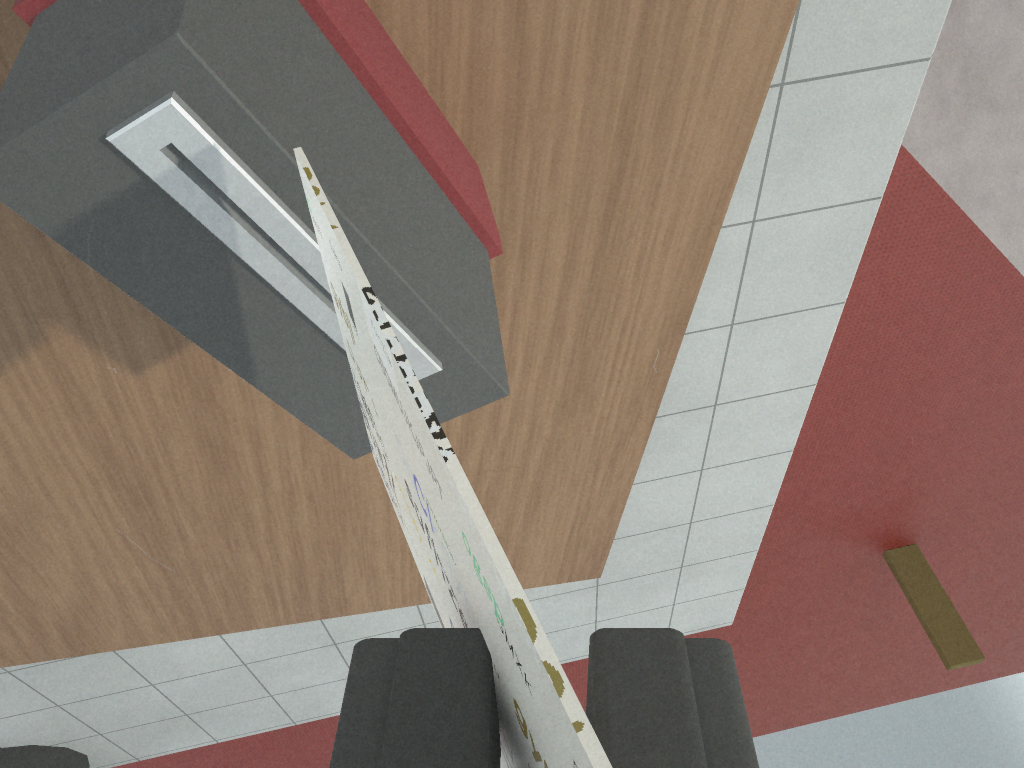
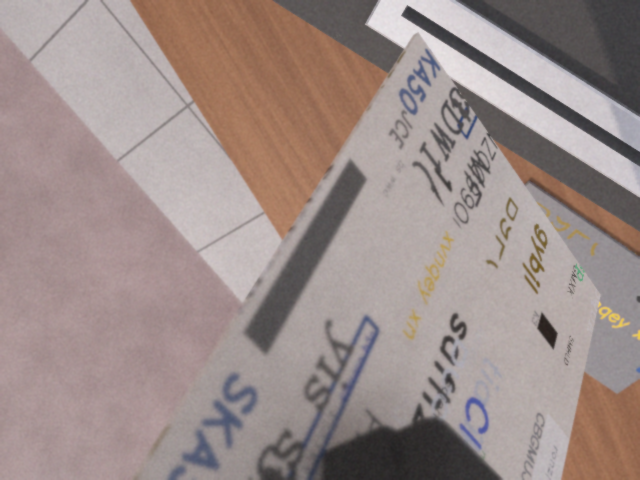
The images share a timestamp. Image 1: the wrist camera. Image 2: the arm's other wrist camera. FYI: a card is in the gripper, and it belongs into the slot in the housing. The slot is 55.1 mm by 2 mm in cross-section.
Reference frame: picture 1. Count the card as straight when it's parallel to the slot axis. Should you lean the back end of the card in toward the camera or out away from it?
away
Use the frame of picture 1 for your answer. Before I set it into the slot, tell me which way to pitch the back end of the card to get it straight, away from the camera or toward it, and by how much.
Away from the camera by 12°
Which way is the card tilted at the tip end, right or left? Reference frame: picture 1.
Left
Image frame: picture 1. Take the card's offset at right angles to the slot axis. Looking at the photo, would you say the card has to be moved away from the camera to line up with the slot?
Yes
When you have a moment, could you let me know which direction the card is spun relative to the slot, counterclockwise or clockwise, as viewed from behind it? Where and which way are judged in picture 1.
Clockwise
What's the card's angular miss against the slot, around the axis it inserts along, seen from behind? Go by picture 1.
26 degrees clockwise
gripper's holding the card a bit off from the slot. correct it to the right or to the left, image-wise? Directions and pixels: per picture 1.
to the left
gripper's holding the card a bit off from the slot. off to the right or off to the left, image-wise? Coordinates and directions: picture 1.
to the right
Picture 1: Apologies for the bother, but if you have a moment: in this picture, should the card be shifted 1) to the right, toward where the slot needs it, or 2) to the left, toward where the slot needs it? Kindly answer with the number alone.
2
